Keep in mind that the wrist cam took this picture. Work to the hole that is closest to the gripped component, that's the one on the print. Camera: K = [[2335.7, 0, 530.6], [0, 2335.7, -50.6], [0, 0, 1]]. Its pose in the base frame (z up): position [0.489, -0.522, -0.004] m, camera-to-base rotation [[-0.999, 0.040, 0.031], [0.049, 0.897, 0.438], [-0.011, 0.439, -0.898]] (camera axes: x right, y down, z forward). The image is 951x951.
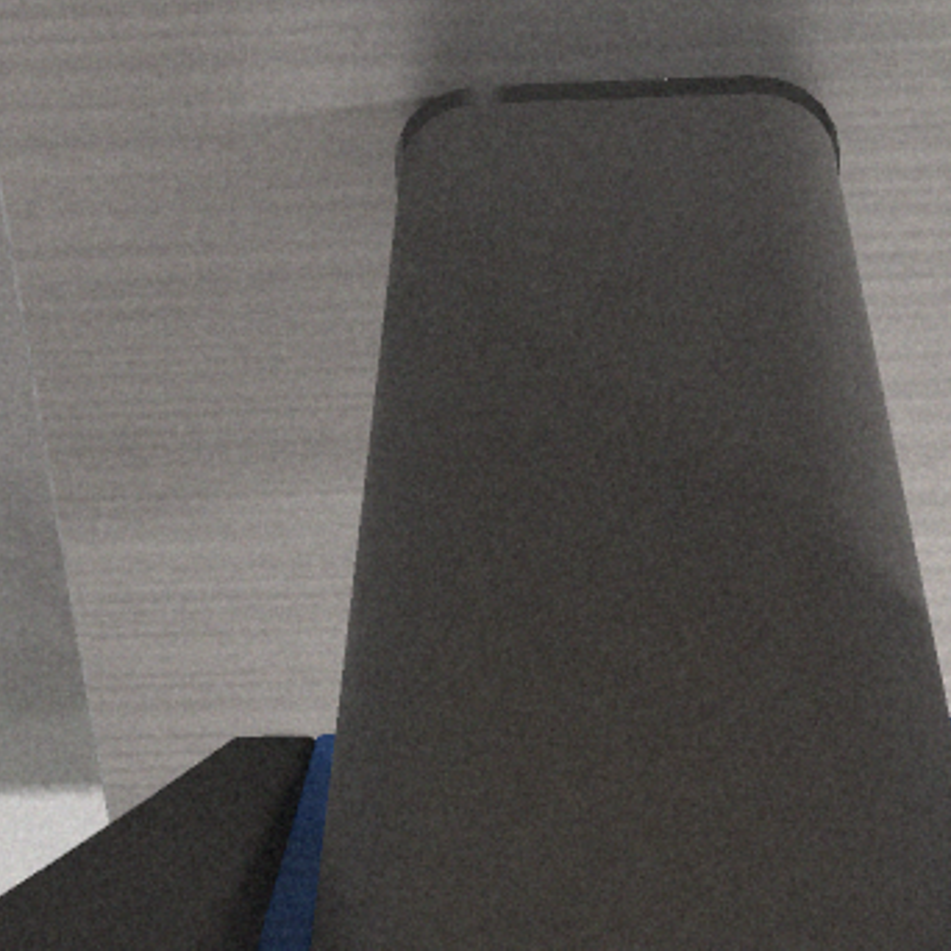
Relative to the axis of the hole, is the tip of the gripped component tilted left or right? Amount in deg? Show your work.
Tip at (621,283)
30 mm back along its center line: (637,651)
If it were straight, that would be at (637,651)
The difference has a component of 0.0 px right
At about 21.6 px/mm, that's 0.0 / 21.6 = 0.0 mm
Its tail end leans asin(0.0 / 30) = 0° that way
Answer: 0°
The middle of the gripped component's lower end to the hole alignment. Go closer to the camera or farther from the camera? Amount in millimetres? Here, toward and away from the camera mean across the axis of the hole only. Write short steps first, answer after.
Tip at (621,283), hole at (620,270)
Gap along the axis ≈ 1.4 mm
Pushed straight in, it lands at (621,269)
Its miss has a component of 0.4 px closer to the camera
Scale that way ≈ 14.35 px/mm
Offset = 0.4 / 14.35 = 0.0 mm
Answer: 0.0 mm
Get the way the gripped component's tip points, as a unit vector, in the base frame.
[0.00, 0.00, -1.00]
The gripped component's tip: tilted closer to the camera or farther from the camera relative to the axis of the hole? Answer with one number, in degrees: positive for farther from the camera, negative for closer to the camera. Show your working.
Tip at (621,283)
30 mm back along its center line: (637,651)
If it were straight, that would be at (637,651)
The difference has a component of 0.0 px farther from the camera
At about 16.55 px/mm, that's 0.0 / 16.55 = 0.0 mm
Its tail end leans asin(0.0 / 30) = 0° that way
Answer: 0
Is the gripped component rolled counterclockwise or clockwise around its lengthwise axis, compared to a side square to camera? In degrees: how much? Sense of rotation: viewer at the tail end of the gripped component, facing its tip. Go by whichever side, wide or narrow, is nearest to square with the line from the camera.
0°
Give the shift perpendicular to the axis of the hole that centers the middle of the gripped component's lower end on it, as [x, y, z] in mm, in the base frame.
[0.0, 0.0, 0.0]
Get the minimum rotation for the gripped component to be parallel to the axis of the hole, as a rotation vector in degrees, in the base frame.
[0, 0, 0]
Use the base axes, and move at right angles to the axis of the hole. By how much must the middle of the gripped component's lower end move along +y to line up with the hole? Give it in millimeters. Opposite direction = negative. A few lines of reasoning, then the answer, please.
Move right ≈ 0.0 mm, along [-1.00, 0.00, 0.00]
Move farther from the camera ≈ 0.0 mm, along [0.00, 1.00, 0.00]
y: 0.0 × 0.0 + 0.0 × 1.0 = 0.0 mm
Answer: 0.0
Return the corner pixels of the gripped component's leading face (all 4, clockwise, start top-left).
(394,107), (836,90), (833,447), (424,460)
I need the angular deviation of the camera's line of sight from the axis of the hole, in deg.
34°
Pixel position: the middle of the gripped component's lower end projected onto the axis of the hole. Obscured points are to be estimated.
(621,283)
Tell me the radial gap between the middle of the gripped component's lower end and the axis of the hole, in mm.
0.0 mm
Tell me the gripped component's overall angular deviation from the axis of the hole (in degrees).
0°
